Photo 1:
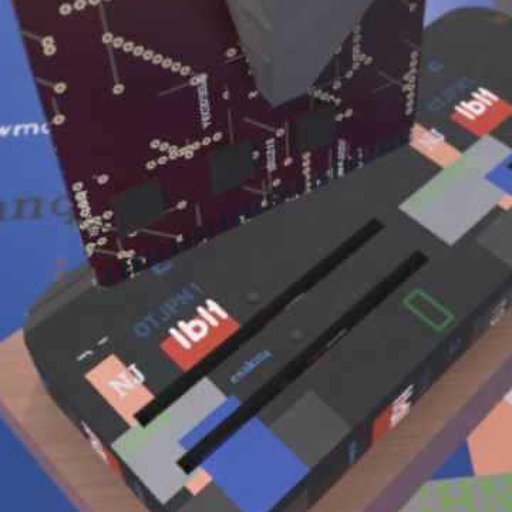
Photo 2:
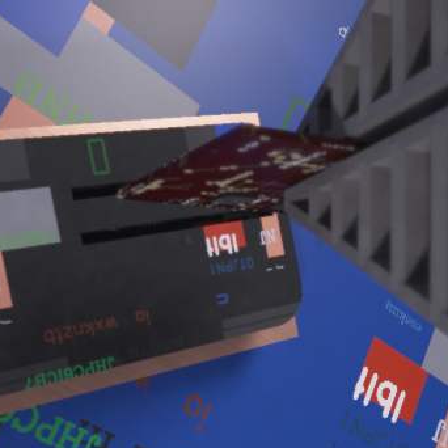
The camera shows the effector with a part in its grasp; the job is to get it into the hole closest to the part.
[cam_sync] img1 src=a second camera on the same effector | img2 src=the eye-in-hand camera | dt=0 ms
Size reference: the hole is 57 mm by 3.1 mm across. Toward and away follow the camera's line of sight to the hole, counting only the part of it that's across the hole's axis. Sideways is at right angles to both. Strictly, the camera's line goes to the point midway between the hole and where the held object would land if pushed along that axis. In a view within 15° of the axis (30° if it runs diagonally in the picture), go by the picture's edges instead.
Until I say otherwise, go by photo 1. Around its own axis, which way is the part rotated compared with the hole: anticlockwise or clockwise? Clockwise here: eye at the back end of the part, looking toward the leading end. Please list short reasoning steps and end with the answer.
Across its leading end, its midline runs from [101, 287] to [406, 141]
Matched to the hole, that would run from [121, 312] to [383, 124]
So it's rolled about 12° clockwise
Answer: clockwise

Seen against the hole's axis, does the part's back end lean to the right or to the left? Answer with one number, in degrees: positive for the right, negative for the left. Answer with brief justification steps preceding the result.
Leading end at [266, 208]
20 mm back along its center line: [259, 112]
If it were straight, that would be at [259, 116]
The difference has a component of 0.8 px to the right
At about 7.28 px/mm, that's 0.8 / 7.28 = 0.1 mm
Its back end leans asin(0.1 / 20) = 0° that way
Answer: 0

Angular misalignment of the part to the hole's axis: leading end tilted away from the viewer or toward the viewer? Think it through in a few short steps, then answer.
Leading end at [266, 208]
20 mm back along its center line: [259, 112]
If it were straight, that would be at [259, 116]
The difference has a component of 3.9 px away from the viewer
At about 5.07 px/mm, that's 3.9 / 5.07 = 0.8 mm
Its back end leans asin(0.8 / 20) = 2° that way, so its leading end points toward the viewer
Answer: toward

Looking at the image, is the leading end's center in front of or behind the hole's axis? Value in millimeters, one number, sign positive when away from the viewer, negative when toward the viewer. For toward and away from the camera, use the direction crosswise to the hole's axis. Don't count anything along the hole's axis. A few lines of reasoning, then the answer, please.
Photo 1: leading end at [266, 208], hole at [270, 312]
Photo 2: leading end at [234, 206], hole at [184, 223]
Let g be the gap along the axis, d the offset away from photo 1's camera, and s the offset to the right in photo 1
s ≈ 0.7 mm
In photo 1 it looks 15.7 mm out along the axis: 0.55 g + 0.84 d = 15.7
In photo 2 it looks 11.8 mm out along the axis: 0.48 g - 0.66 d - 0.58 s = 11.8
Solving: g = 26.9 mm, d = 1.1 mm
Answer: 1.1
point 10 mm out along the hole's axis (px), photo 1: [267, 279]
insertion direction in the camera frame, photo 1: [-0.01, 0.69, 0.72]
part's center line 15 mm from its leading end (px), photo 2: [272, 194]
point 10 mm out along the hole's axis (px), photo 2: [202, 216]
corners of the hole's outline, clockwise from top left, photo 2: [79, 232], [271, 204], [273, 215], [82, 245]
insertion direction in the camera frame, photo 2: [-0.44, 0.04, 0.90]
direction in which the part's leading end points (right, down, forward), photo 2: [-0.42, 0.00, 0.91]
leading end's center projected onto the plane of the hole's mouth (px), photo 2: [180, 225]
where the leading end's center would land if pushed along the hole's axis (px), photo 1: [273, 306]
